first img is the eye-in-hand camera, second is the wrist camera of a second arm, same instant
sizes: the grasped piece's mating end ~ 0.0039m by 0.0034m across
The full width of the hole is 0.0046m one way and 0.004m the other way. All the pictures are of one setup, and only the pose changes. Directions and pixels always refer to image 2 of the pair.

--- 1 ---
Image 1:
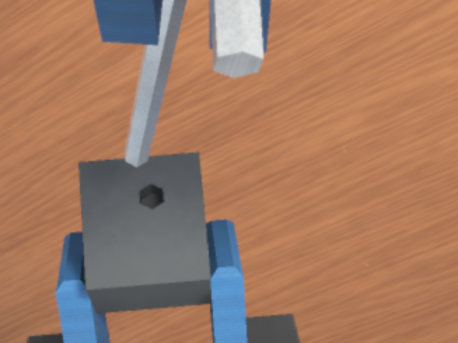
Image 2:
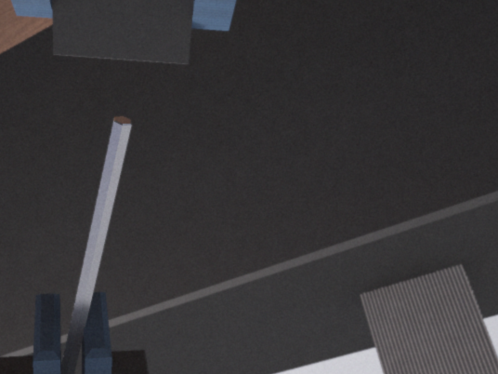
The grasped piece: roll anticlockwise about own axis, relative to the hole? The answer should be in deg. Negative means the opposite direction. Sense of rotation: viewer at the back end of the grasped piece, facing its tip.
-2
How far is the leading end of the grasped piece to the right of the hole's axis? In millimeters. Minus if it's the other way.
1.3
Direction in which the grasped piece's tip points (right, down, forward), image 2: [0.23, -0.84, -0.50]
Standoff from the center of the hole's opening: 17.1 mm

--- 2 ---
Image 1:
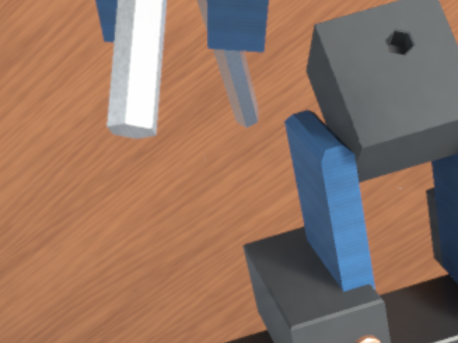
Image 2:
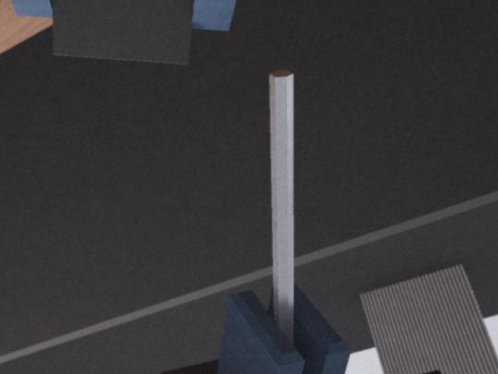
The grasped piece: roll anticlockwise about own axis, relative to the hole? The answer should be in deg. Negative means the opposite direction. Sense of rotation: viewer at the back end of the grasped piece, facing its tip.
-22
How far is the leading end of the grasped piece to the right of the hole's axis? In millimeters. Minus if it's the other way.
28.7
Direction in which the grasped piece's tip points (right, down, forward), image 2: [-0.09, -0.90, -0.43]
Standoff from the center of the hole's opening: 3.4 mm

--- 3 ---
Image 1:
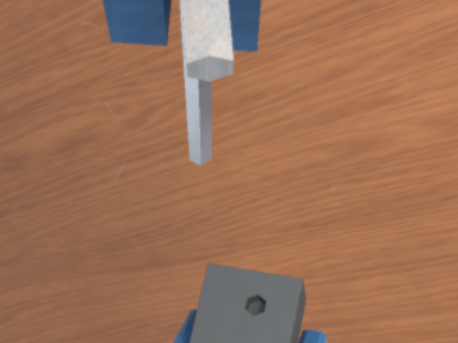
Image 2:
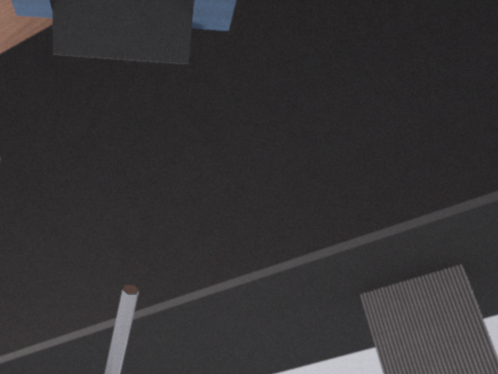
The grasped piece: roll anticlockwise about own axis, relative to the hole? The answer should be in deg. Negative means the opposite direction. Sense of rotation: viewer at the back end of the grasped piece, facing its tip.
16
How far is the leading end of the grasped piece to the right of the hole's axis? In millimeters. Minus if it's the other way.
4.5
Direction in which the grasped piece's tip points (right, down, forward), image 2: [0.19, -0.84, -0.51]
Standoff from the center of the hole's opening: 62.0 mm

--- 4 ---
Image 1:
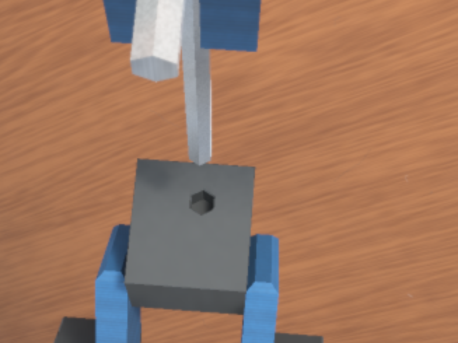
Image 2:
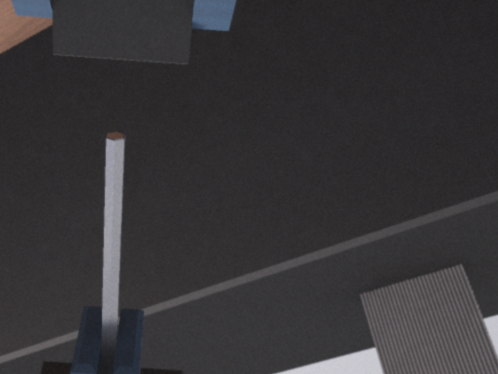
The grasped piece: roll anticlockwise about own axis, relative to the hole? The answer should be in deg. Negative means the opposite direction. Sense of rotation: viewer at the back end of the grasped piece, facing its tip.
0
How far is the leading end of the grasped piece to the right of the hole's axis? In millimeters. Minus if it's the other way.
0.0
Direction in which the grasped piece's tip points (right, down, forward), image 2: [0.06, -0.86, -0.51]
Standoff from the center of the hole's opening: 20.5 mm

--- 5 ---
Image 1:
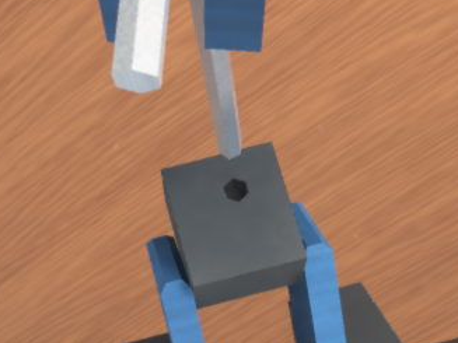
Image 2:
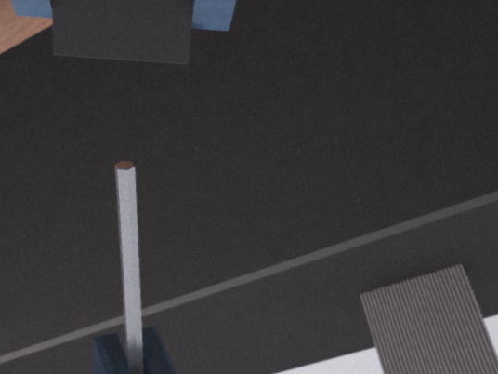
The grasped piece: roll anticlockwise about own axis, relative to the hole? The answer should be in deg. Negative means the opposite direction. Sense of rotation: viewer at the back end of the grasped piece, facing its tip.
-20
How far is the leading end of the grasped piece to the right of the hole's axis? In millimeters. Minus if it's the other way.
1.9
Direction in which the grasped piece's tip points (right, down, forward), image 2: [-0.02, -0.86, -0.50]
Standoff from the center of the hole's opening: 25.2 mm

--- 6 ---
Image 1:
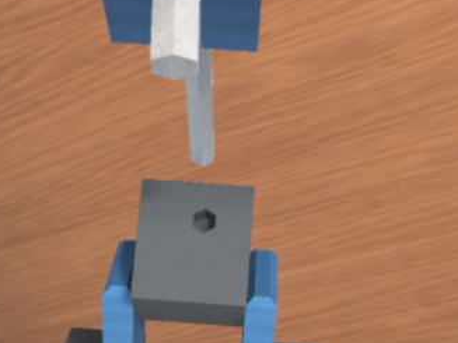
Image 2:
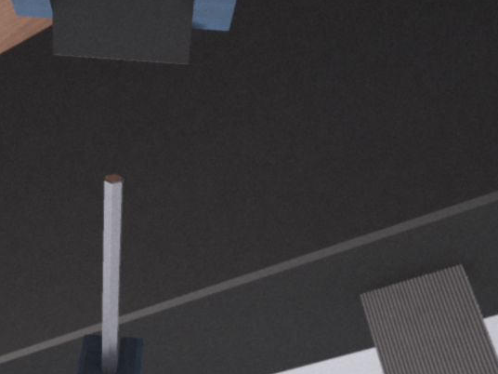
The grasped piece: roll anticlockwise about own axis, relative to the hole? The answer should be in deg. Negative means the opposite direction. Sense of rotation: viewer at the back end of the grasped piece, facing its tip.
3
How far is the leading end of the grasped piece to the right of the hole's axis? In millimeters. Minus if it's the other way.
-0.1
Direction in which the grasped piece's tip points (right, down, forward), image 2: [0.06, -0.86, -0.51]
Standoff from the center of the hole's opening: 29.8 mm
